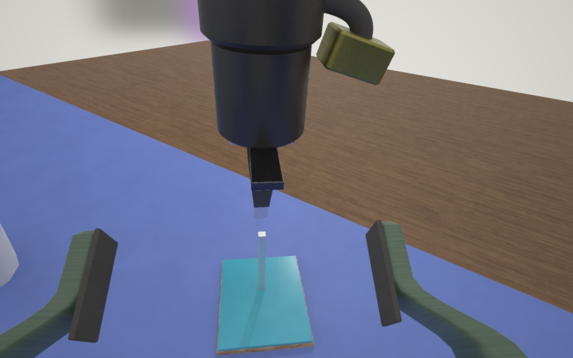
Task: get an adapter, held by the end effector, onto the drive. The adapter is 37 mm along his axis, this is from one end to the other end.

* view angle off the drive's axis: 48.6°
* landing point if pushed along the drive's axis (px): (259, 233)
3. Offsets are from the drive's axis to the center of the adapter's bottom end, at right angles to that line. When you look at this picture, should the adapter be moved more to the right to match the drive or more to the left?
right
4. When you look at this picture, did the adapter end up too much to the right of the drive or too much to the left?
left
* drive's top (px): (261, 234)
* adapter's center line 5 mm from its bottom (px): (259, 210)
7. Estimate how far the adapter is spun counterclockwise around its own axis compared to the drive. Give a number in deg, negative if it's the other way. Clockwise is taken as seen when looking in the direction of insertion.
-20.2
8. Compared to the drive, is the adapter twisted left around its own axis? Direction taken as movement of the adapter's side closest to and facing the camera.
yes
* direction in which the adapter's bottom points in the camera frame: [-0.03, 0.91, 0.41]
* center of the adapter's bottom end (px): (259, 215)
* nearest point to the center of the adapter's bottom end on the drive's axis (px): (262, 215)
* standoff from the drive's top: 20.2 mm
